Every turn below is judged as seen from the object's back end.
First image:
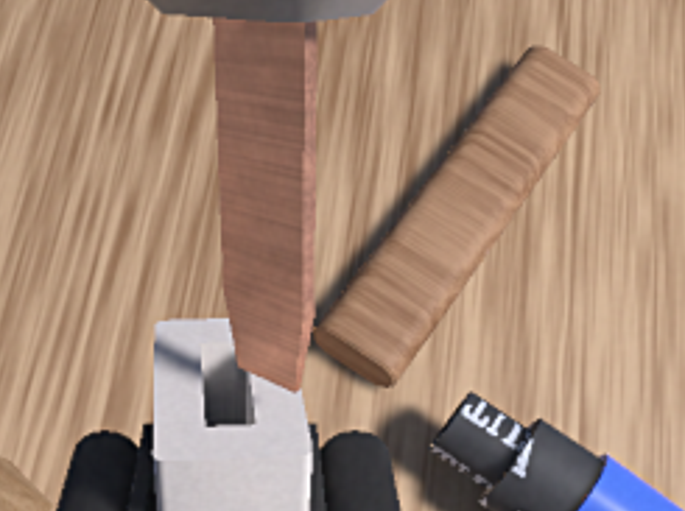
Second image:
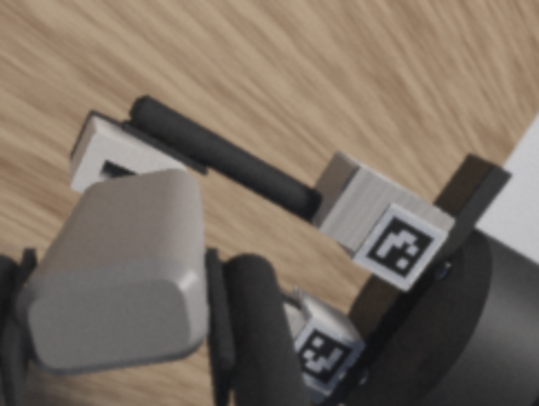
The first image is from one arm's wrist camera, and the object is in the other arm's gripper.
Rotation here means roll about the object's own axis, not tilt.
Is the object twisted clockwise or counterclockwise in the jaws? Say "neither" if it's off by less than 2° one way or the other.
Counterclockwise
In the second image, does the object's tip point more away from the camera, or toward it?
Away
